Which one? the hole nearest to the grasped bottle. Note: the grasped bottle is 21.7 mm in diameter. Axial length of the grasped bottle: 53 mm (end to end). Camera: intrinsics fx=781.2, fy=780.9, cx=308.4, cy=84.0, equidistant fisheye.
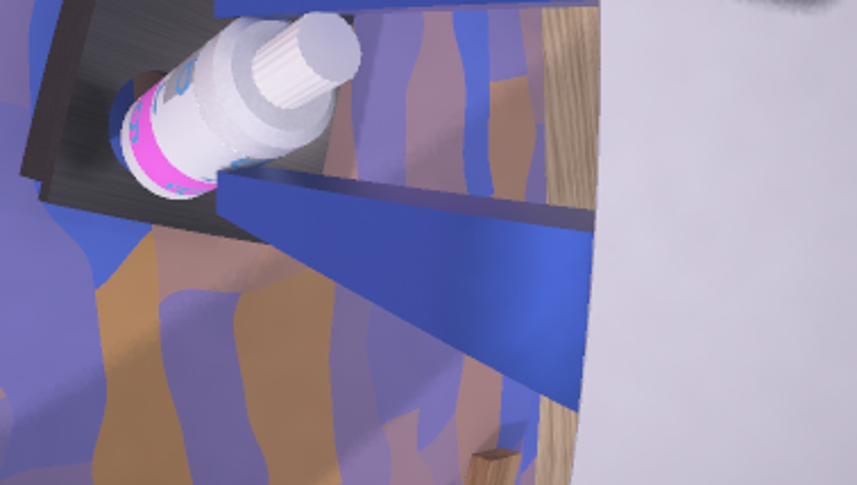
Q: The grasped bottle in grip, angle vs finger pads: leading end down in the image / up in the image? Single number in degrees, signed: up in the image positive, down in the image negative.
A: -21
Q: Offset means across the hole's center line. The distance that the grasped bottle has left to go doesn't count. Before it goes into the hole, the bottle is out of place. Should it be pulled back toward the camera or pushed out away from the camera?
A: Pushed out
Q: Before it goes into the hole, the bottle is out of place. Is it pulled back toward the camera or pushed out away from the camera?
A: Pulled back
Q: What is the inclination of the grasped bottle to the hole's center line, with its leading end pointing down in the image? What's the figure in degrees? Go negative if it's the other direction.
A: 19
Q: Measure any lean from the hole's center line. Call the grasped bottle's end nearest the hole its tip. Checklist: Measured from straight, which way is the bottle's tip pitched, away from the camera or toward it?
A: The tip is pitched 13° away from the camera.
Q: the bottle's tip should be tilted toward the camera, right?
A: yes
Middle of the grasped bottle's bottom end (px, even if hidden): (170, 146)
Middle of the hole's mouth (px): (154, 124)
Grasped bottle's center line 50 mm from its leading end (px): (317, 53)
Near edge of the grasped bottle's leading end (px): (127, 144)
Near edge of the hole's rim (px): (109, 117)
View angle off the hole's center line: 35 deg
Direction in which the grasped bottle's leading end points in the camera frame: [-0.56, 0.33, 0.77]
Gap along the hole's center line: 14 mm
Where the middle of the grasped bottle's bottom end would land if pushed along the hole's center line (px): (132, 140)
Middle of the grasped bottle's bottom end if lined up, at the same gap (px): (193, 129)
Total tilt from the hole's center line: 23 deg
